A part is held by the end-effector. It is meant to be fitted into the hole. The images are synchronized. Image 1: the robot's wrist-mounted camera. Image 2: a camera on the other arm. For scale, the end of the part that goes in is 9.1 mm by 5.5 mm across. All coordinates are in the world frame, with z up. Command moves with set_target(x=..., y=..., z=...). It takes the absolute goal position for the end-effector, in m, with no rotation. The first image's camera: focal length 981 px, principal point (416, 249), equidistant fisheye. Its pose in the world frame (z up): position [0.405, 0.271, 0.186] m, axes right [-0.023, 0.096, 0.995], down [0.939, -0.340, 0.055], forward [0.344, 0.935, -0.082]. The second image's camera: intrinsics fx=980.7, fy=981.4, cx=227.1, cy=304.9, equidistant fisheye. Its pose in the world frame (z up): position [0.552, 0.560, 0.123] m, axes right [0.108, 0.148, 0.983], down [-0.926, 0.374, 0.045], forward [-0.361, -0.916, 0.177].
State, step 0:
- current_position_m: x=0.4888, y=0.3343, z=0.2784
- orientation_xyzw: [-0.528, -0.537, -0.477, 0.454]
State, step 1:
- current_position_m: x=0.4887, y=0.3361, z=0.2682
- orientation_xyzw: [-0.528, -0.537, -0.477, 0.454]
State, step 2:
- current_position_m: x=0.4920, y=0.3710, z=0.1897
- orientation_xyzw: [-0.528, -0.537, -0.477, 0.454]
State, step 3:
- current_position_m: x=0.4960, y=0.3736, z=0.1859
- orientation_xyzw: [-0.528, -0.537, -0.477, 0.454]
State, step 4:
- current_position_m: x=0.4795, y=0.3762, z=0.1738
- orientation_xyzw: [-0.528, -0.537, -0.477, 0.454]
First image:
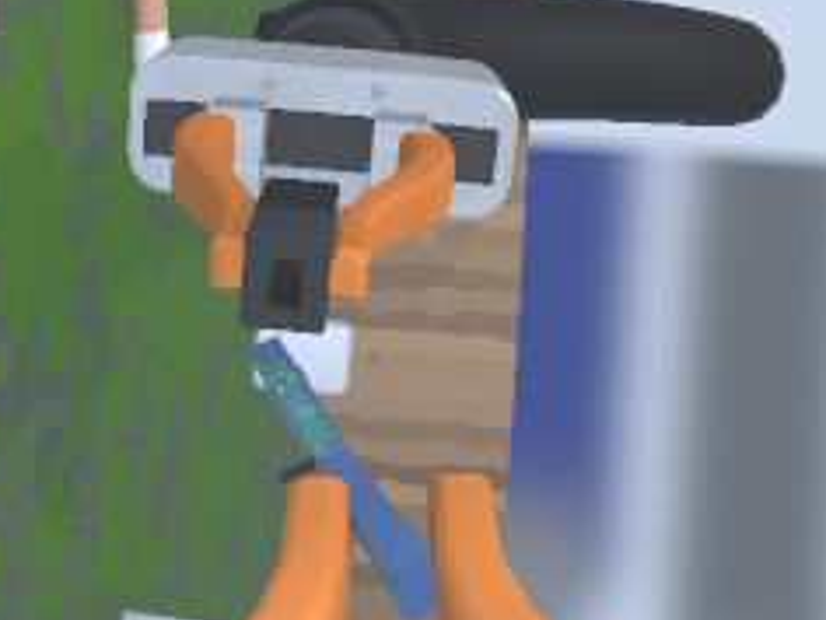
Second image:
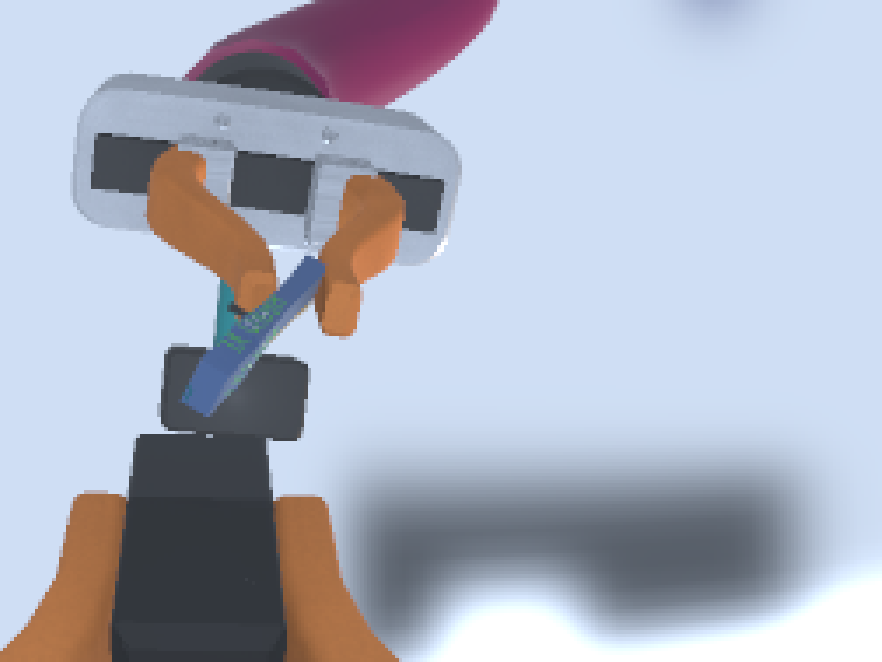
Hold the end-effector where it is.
set_target(x=0.4795, y=0.3762, z=0.1738)

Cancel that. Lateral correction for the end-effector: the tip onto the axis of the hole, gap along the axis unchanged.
set_target(x=0.4773, y=0.3762, z=0.1736)

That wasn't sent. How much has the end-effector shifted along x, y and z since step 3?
x=-0.0165, y=0.0026, z=-0.0121

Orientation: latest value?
[-0.528, -0.537, -0.477, 0.454]

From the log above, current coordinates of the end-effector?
x=0.4795, y=0.3762, z=0.1738
